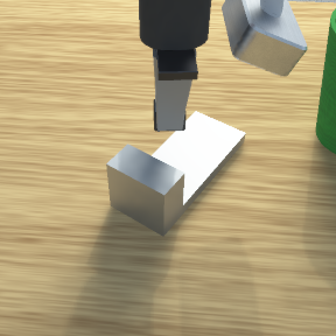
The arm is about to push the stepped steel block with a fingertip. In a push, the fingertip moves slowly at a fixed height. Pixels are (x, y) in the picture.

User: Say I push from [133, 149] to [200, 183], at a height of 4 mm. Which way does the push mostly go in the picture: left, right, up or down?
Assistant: right

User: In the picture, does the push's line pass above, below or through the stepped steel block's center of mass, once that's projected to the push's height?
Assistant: Above it

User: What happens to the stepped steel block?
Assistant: It slides, and turns clockwise by about 50° (seen from above).
